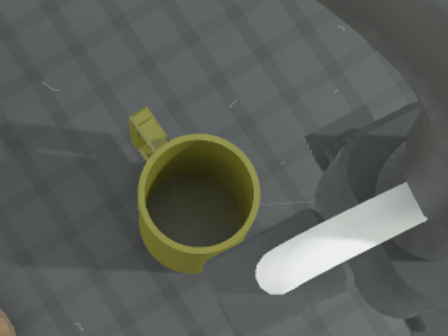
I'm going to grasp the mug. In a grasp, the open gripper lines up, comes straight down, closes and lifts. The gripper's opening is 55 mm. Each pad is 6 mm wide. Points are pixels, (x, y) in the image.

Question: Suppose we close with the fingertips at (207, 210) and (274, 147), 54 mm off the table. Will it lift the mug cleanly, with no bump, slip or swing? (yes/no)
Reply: yes
